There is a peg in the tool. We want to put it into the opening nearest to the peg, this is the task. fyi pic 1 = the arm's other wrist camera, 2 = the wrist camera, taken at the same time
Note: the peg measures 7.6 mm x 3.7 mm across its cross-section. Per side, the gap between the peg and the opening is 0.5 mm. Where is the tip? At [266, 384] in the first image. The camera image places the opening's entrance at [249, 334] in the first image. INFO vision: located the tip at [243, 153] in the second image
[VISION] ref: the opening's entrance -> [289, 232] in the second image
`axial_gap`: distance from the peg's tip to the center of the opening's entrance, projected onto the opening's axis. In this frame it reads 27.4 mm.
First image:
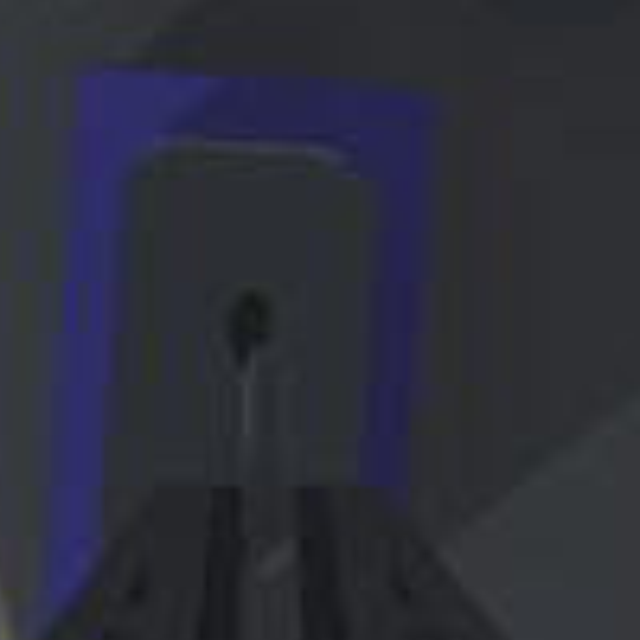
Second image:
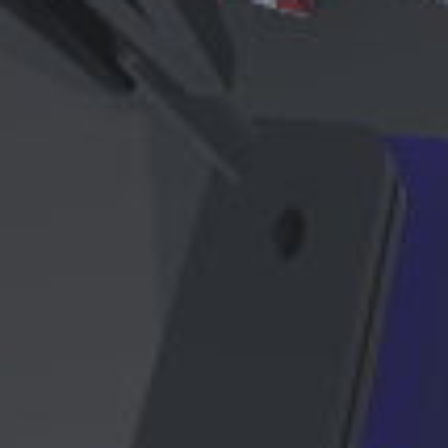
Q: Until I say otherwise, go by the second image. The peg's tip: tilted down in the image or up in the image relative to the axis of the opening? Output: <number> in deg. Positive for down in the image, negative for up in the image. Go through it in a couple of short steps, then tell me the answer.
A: Tip at [243, 153]
10 mm back along its center line: [216, 124]
If it were straight, that would be at [220, 117]
The difference has a component of 6.6 px down in the image
At about 7.67 px/mm, that's 6.6 / 7.67 = 0.9 mm
Its back end leans asin(0.9 / 10) = 5° that way, so its tip points up in the image
=> -5

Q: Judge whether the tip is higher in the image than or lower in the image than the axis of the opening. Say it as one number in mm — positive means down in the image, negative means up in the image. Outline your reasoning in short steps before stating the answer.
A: Tip at [243, 153], opening at [289, 232]
Gap along the axis ≈ 27.4 mm
Pushed straight in, it lands at [295, 233]
Its miss has a component of 0.7 px down in the image
Scale that way ≈ 6.53 px/mm
Offset = 0.7 / 6.53 = 0.1 mm
=> 0.1
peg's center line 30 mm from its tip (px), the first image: [268, 499]
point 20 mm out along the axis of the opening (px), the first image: [254, 368]
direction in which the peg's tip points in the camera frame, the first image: [0.00, -0.13, 0.99]
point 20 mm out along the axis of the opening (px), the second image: [252, 176]
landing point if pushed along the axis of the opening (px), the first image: [258, 335]

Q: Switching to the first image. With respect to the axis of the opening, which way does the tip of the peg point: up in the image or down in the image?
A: up
